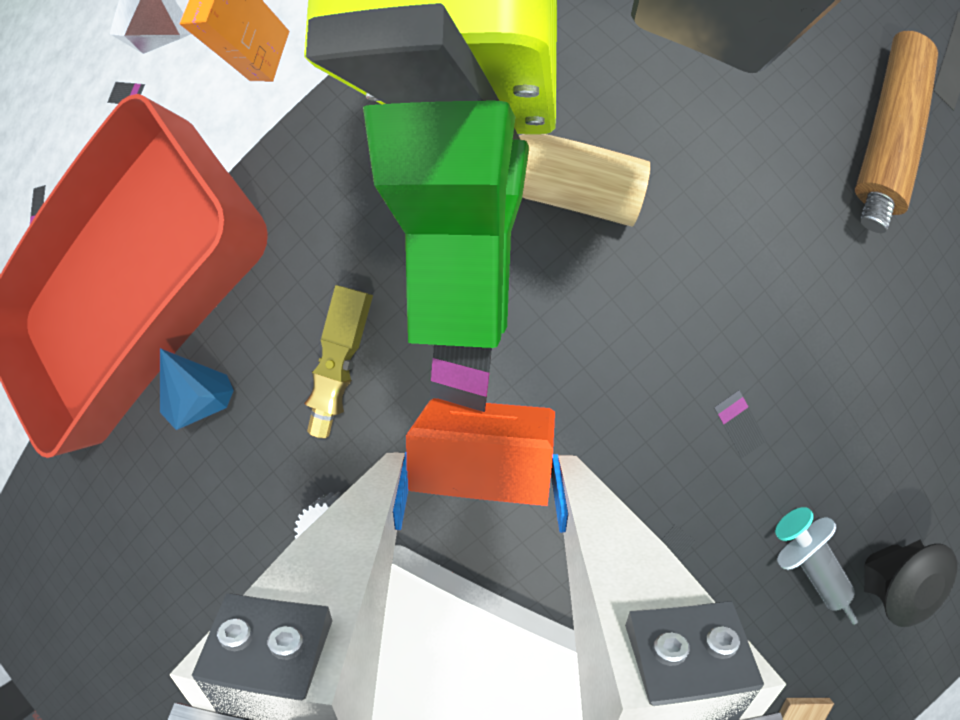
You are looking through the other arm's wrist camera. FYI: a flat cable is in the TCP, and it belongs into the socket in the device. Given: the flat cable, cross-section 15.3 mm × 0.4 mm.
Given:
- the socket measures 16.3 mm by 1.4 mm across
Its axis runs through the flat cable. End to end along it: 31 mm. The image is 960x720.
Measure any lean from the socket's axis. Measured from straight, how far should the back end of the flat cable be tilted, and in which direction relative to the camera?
2°, away from the camera
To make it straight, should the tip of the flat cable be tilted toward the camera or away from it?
The tip should be tilted 2° toward the camera.
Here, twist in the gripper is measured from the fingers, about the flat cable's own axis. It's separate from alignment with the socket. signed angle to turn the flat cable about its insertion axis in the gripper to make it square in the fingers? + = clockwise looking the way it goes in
-19°
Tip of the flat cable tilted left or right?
Left
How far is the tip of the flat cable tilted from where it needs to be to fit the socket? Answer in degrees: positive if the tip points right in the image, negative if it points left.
-3°
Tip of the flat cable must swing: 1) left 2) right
2
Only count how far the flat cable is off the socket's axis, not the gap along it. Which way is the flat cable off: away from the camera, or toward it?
away
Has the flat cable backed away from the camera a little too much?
Yes
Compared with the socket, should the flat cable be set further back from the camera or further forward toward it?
Further forward
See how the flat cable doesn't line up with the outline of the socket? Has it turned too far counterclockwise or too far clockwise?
clockwise
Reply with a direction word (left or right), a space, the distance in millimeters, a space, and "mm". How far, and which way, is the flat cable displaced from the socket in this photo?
left 6.5 mm
